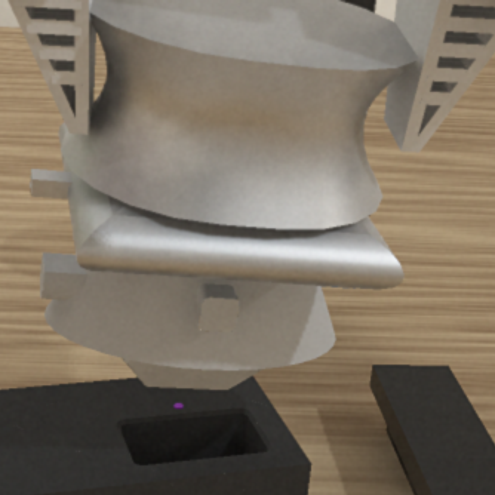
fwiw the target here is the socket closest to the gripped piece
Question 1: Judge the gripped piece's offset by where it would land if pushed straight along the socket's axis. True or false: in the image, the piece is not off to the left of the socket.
False
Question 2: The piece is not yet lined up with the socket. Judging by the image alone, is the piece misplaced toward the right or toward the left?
Toward the left
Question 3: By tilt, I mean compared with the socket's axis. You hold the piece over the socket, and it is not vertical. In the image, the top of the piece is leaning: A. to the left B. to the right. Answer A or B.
B
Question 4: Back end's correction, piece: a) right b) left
b
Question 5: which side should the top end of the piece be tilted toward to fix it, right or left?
left
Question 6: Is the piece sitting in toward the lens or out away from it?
in
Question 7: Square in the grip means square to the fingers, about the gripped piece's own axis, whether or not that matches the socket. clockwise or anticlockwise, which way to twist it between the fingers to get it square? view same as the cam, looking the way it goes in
clockwise
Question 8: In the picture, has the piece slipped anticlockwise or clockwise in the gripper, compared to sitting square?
anticlockwise
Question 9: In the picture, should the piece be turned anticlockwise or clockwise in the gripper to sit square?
clockwise
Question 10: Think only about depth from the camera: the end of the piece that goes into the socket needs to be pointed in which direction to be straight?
Toward the camera
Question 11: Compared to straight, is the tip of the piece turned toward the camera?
No
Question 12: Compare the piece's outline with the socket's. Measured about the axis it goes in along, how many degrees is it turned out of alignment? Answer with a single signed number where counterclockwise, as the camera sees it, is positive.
-6.0 degrees
